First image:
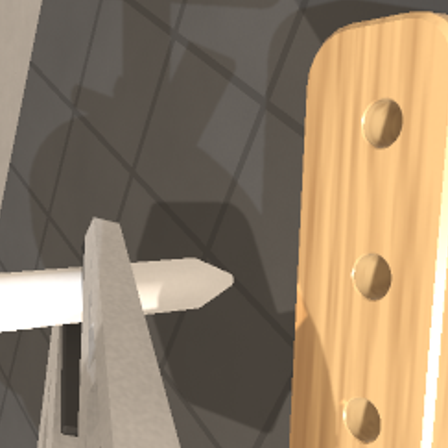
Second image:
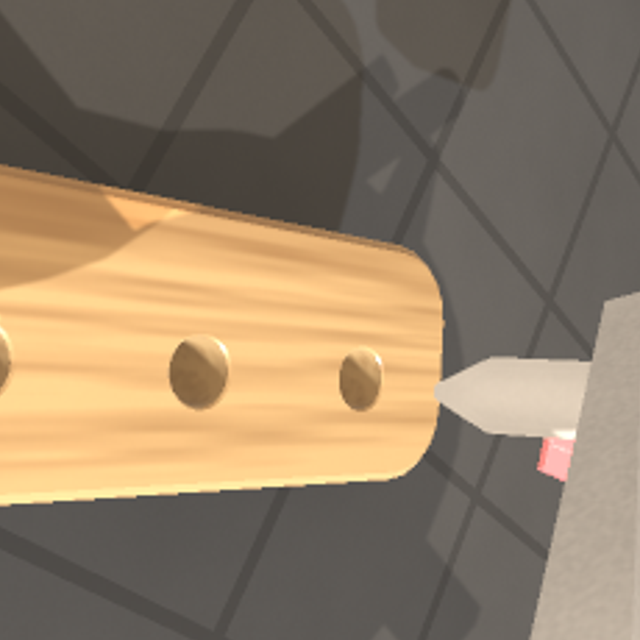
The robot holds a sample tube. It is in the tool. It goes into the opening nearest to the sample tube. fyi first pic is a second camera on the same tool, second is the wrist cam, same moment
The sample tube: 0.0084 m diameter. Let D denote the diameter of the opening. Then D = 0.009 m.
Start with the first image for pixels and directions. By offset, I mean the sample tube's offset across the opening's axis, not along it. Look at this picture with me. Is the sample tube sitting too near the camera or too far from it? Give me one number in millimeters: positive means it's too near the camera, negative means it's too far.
+1 mm
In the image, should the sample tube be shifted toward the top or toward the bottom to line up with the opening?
Toward the bottom
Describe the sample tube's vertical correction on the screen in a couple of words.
Move it down
